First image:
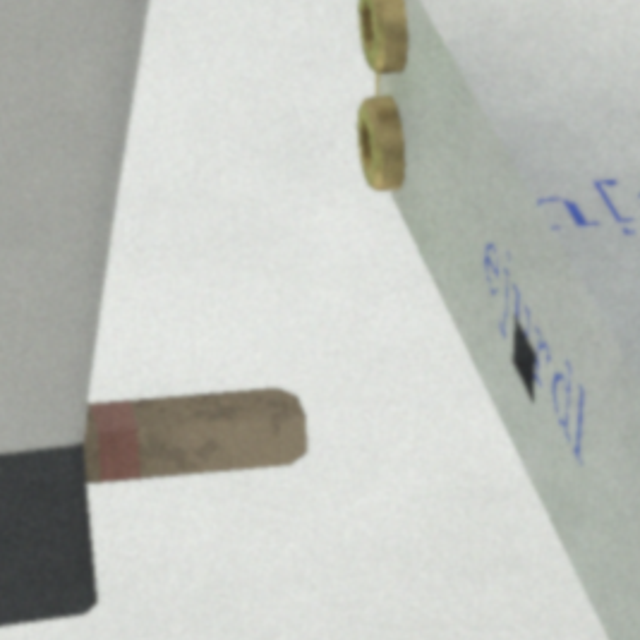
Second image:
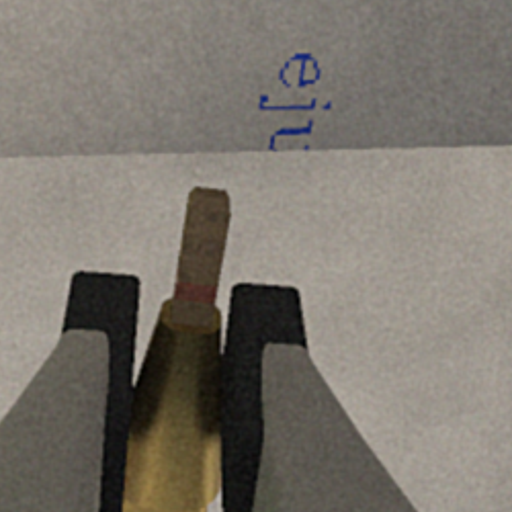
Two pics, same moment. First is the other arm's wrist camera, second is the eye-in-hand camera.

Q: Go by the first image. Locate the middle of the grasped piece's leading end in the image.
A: [303, 424]

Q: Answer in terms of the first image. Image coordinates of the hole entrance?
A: [524, 358]

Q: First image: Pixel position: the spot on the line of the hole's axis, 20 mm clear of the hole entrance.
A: [181, 400]

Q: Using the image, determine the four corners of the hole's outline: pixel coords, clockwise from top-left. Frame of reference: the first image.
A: [514, 312], [536, 354], [533, 405], [511, 362]

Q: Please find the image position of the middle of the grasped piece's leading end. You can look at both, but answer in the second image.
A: [211, 194]

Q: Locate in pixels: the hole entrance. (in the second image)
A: [236, 90]

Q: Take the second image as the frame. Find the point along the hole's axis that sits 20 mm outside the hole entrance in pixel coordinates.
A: [215, 271]

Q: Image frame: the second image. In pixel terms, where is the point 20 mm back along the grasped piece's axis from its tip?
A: [184, 354]

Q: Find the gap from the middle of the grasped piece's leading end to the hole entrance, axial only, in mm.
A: 13.0 mm

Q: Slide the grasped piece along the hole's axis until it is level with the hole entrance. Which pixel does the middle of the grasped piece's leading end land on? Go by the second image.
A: [224, 75]

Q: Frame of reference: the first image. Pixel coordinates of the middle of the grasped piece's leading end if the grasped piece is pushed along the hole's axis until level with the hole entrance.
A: [519, 396]

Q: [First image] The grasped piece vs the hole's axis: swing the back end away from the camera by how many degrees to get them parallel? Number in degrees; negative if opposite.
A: -2

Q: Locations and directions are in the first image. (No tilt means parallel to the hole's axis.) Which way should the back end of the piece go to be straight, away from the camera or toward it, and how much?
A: Toward the camera, 2 degrees.

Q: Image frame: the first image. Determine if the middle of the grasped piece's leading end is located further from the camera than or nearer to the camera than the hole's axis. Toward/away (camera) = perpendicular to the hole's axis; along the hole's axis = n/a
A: further

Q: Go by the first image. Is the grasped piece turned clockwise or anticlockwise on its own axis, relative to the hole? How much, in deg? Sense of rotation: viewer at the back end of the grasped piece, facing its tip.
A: anticlockwise, 11 degrees

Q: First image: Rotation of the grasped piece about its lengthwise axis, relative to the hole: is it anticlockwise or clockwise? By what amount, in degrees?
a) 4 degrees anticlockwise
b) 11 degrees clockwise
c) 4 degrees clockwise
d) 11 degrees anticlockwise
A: d

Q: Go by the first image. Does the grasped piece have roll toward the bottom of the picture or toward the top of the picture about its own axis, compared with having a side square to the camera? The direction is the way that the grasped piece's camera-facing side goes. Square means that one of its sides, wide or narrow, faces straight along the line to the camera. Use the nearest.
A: down
